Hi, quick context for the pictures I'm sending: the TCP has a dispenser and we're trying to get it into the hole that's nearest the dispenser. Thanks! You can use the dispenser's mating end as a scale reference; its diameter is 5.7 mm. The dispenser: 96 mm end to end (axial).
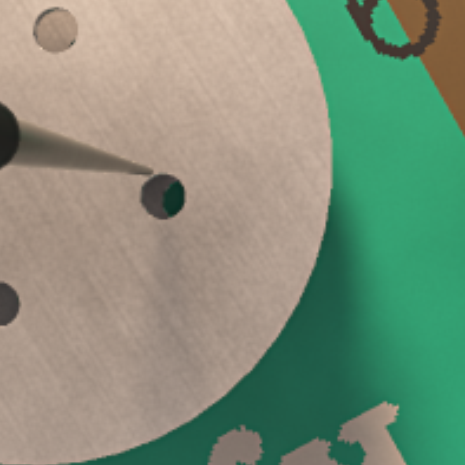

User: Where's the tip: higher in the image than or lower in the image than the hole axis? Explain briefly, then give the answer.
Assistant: Tip at [149, 171], hole at [162, 196]
Gap along the axis ≈ 7.9 mm
Pushed straight in, it lands at [155, 173]
Its miss has a component of 22.8 px up in the image
Scale that way ≈ 7.29 px/mm
Offset = 22.8 / 7.29 = 3.1 mm
So: higher
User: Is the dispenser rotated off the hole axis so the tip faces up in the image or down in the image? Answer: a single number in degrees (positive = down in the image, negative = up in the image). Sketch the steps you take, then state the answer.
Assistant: Tip at [149, 171]
30 mm back along its center line: [72, 155]
If it were straight, that would be at [121, 161]
The difference has a component of 6.7 px up in the image
At about 8.81 px/mm, that's 6.7 / 8.81 = 0.8 mm
Its rear end leans asin(0.8 / 30) = 2° that way, so its tip points down in the image
So: 2
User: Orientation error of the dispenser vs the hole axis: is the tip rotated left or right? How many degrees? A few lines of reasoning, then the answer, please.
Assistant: Tip at [149, 171]
30 mm back along its center line: [72, 155]
If it were straight, that would be at [121, 161]
The difference has a component of 48.9 px left
At about 8.73 px/mm, that's 48.9 / 8.73 = 5.6 mm
Its rear end leans asin(5.6 / 30) = 11° that way, so its tip points right
So: 11 degrees right
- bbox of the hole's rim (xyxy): [140, 173, 185, 219]
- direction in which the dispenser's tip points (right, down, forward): [0.31, 0.04, 0.95]
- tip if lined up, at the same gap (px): [156, 195]
